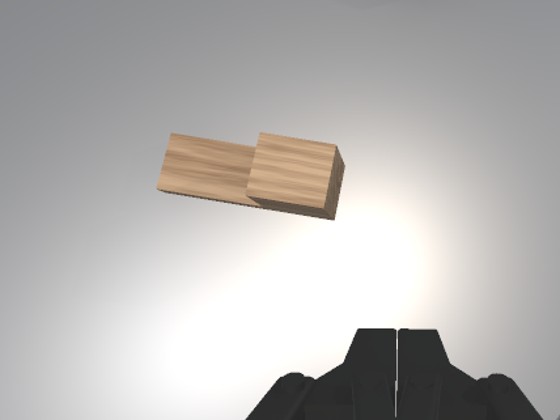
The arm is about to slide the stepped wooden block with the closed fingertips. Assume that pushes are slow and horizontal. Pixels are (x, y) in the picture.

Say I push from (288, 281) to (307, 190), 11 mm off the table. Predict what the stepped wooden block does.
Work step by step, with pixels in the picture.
In the picture, it goes mostly up.
The center of mass is at (276, 177).
The push's line passes right of the center of mass.
Pushing up, right of the center of mass, turns it counterclockwise.
Answer: It slides, and turns counterclockwise by about 20° (seen from above).
